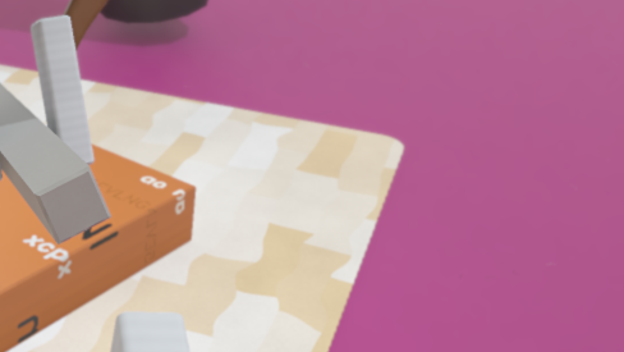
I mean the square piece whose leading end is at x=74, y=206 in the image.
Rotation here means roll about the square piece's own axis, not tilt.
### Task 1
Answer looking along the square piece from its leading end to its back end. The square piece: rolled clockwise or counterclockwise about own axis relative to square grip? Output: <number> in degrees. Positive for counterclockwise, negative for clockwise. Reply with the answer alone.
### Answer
17

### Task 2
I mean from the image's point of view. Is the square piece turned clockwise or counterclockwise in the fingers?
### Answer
Counterclockwise

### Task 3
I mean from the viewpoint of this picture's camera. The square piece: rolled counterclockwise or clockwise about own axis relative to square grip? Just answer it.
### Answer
Counterclockwise
